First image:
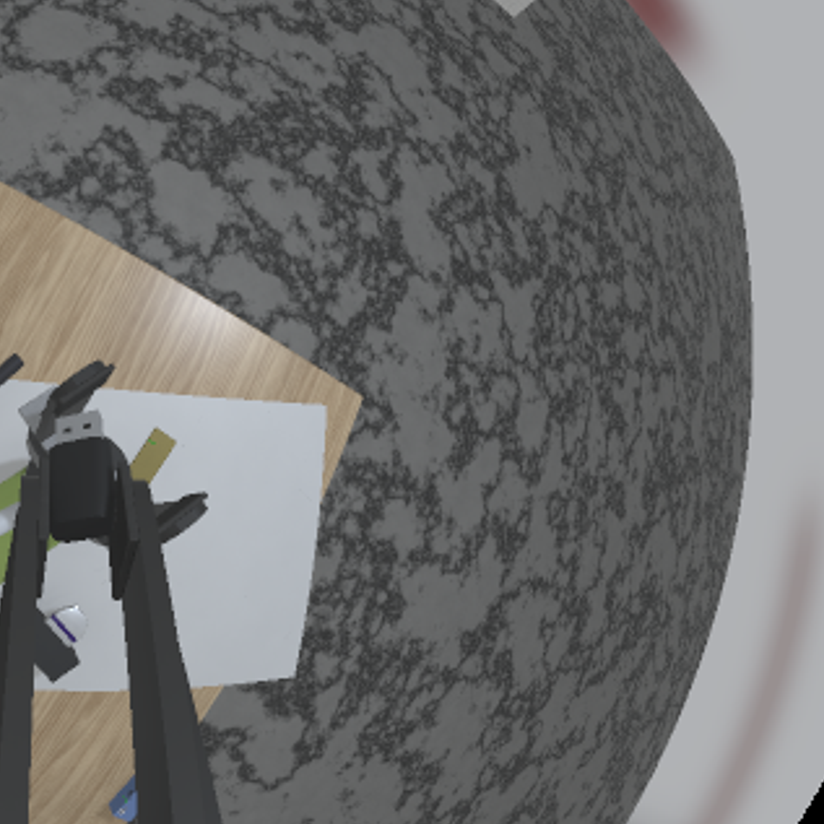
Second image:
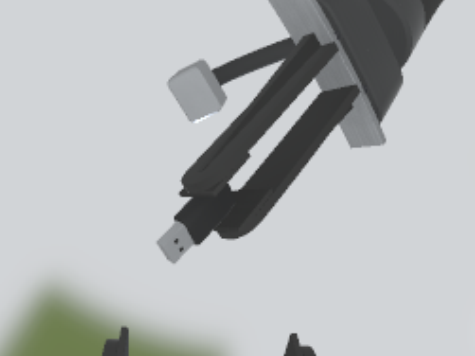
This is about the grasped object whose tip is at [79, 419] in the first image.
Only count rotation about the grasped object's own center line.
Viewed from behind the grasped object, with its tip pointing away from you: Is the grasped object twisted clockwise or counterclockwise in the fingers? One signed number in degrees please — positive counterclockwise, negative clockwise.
22
